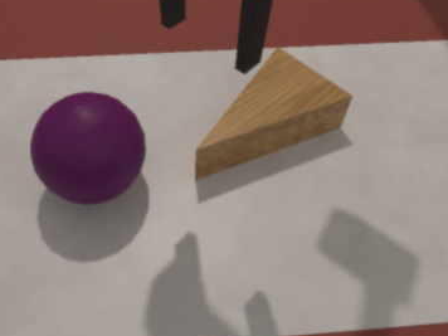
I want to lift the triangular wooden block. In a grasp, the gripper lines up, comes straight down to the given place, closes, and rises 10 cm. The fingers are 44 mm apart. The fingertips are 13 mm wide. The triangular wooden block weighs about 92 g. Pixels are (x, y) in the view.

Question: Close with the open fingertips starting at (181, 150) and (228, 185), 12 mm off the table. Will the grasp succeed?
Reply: Yes.
